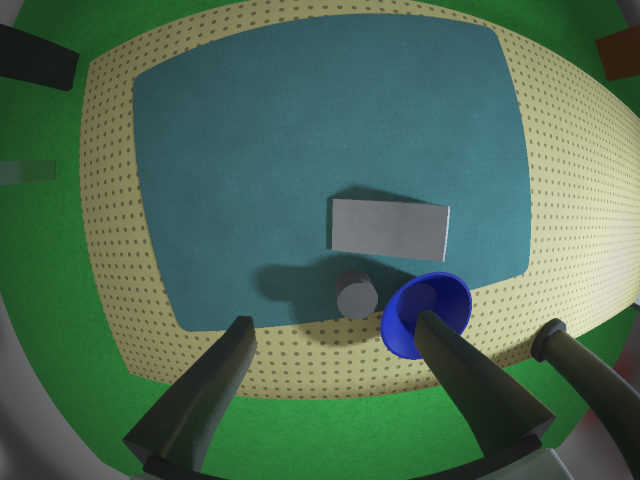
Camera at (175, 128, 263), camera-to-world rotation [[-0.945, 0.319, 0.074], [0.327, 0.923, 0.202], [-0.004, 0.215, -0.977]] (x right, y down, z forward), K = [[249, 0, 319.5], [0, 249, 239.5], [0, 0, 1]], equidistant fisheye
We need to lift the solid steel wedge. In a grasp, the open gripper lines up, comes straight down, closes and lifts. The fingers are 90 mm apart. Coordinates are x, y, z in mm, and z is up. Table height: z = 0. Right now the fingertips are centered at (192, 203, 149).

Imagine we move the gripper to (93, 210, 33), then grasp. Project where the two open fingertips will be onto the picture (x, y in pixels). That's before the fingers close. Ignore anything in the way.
(382, 241) and (461, 239)

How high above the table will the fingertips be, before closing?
33 mm

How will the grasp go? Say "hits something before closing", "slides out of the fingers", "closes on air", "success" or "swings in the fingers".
slides out of the fingers

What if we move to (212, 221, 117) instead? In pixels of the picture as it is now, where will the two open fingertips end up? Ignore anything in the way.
(251, 335) and (378, 334)

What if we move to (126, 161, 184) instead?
(358, 237) and (546, 234)

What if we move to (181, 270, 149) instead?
(314, 404) and (440, 391)

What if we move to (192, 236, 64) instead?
(292, 310) and (390, 307)

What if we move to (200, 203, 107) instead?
(258, 303) and (385, 300)

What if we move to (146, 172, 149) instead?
(313, 256) and (477, 251)

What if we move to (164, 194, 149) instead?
(296, 307) and (457, 297)

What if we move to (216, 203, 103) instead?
(240, 306) and (362, 305)
